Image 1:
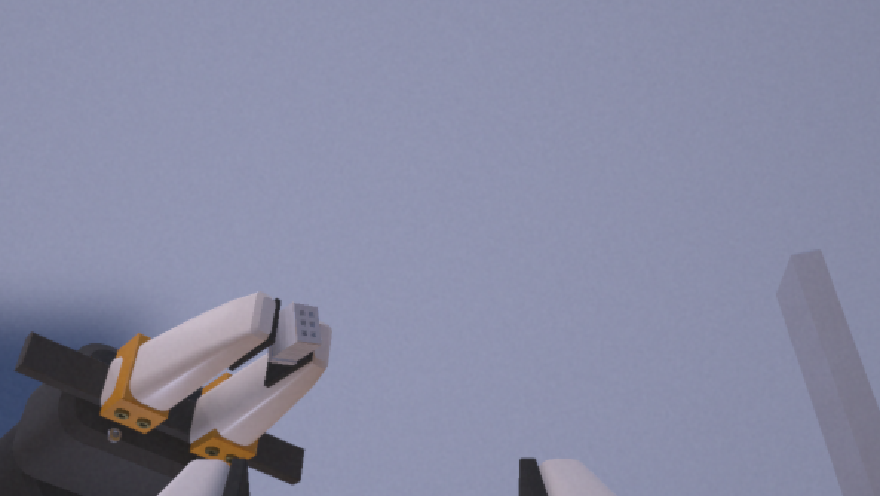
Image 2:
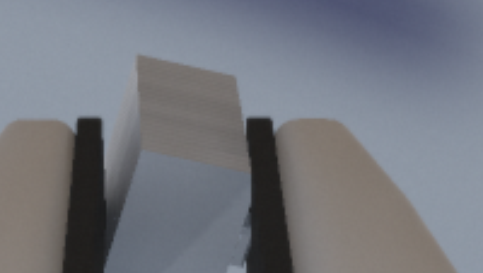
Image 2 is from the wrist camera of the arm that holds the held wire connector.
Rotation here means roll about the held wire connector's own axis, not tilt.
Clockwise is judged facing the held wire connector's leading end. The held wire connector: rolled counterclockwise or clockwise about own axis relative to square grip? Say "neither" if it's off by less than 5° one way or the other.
counterclockwise
